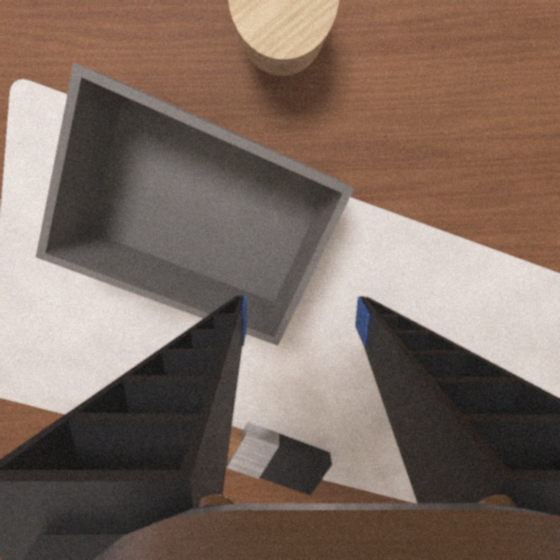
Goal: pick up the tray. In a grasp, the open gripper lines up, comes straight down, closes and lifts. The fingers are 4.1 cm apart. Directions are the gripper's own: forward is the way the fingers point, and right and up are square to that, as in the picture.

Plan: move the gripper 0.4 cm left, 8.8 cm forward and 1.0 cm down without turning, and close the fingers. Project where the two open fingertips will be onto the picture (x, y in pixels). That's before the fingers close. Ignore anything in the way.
(251, 263) and (318, 264)

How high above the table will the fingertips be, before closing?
0.7 cm

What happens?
It's held firmly, and lifts cleanly.
